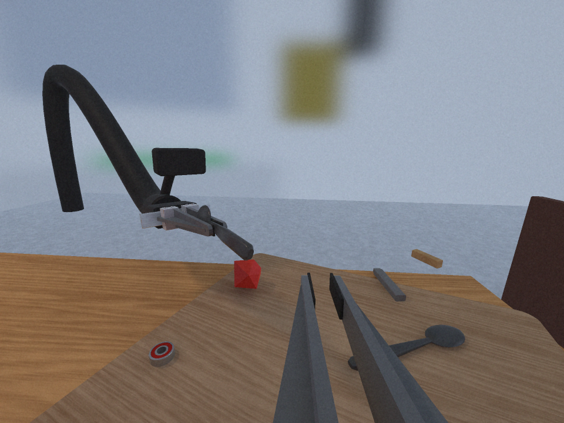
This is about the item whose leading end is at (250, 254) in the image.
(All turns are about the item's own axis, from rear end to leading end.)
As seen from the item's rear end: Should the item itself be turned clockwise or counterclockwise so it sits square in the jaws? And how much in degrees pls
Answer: Clockwise, 20°
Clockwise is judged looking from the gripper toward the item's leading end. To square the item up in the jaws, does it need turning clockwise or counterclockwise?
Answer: Clockwise
